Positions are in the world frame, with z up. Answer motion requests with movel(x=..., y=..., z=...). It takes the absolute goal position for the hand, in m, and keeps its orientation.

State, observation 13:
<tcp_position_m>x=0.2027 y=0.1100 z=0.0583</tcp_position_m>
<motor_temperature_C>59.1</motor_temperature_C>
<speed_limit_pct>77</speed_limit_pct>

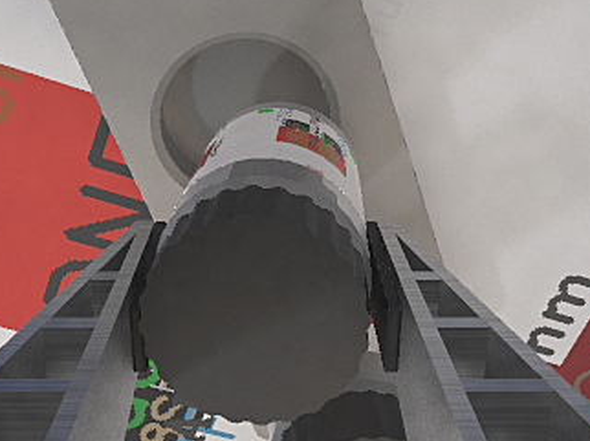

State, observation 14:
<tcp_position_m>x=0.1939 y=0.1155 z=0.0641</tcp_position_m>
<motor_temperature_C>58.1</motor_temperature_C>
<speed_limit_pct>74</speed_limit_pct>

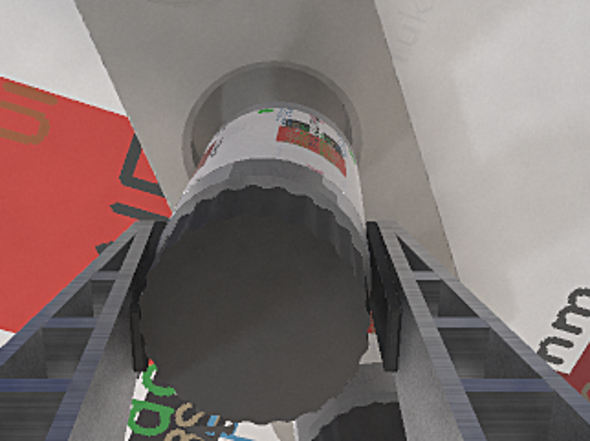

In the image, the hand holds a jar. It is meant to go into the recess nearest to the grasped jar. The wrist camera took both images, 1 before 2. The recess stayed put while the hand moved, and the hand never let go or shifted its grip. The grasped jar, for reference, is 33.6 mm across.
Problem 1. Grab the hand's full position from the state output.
x=0.1939 y=0.1155 z=0.0641
